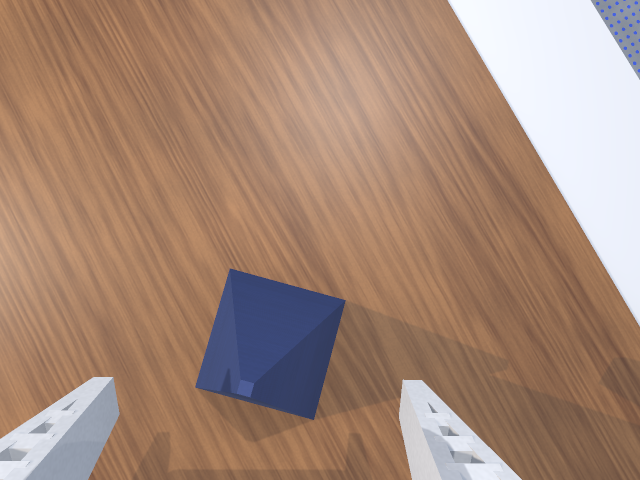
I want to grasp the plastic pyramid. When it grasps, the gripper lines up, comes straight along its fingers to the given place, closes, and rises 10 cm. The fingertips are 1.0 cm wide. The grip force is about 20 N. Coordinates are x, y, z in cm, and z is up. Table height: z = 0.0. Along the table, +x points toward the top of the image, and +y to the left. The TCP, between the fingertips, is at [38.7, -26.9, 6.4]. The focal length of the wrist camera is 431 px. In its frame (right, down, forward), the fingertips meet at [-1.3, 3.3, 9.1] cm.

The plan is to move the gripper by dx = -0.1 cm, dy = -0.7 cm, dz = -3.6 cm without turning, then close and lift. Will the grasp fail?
No.

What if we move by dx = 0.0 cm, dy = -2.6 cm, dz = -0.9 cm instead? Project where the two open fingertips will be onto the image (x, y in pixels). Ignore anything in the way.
[244, 384] and [500, 387]
